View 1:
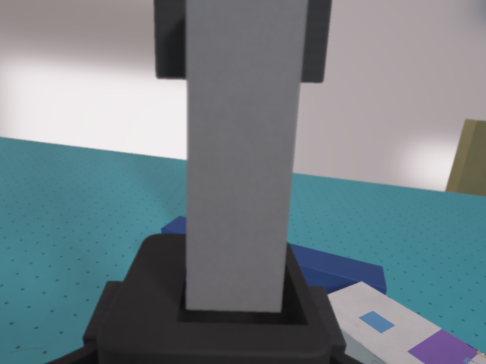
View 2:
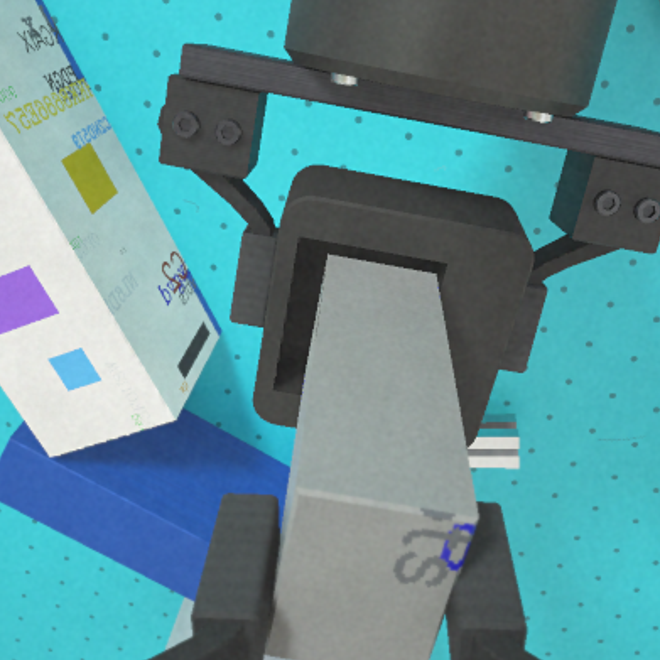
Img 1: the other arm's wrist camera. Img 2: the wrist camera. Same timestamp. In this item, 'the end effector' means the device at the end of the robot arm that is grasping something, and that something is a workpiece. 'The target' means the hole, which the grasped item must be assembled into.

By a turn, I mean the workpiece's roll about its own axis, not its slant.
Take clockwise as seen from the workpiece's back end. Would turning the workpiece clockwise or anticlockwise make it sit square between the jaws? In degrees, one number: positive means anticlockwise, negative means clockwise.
9.9
